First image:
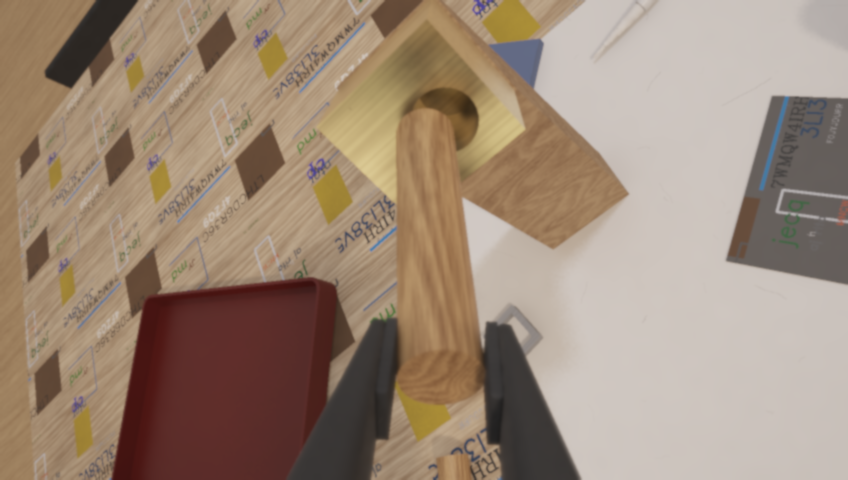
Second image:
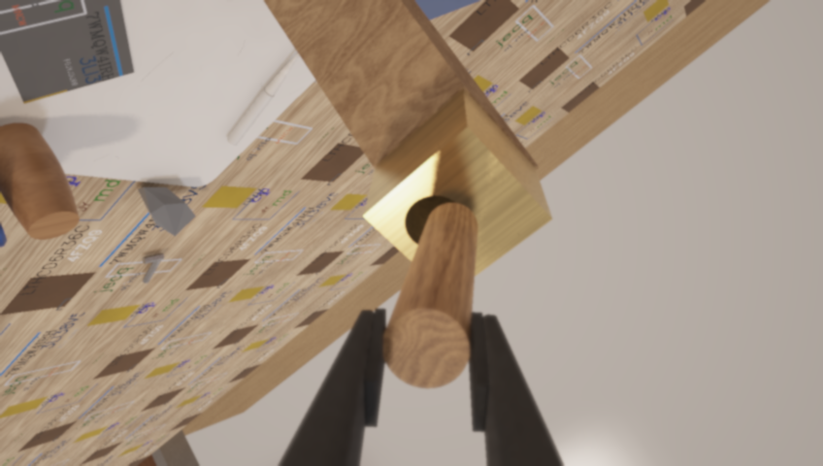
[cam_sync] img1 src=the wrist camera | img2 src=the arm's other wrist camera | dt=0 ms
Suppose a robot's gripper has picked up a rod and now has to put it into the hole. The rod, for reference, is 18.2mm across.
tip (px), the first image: (424, 134)
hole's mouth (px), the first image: (444, 121)
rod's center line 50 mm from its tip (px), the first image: (431, 236)
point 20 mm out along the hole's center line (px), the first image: (443, 142)
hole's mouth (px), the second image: (434, 223)
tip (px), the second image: (452, 228)
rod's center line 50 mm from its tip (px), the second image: (441, 275)
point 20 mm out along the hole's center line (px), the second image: (434, 250)
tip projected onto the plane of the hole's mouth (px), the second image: (451, 218)
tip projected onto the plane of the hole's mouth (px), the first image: (425, 126)
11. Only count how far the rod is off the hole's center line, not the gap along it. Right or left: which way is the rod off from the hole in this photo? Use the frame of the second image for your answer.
It's off to the right.
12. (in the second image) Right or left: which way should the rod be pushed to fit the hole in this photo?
It should be pushed to the left.
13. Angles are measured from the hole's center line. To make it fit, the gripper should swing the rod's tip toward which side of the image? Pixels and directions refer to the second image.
Left
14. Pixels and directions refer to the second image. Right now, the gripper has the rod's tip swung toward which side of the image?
Right
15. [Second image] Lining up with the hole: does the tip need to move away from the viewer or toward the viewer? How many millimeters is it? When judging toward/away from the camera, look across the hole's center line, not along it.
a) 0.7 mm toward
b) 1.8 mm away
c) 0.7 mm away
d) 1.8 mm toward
b
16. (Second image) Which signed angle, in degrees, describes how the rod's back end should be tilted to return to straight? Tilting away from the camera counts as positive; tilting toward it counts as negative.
+12.4°
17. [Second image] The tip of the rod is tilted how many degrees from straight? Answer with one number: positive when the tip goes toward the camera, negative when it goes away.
-12.4°
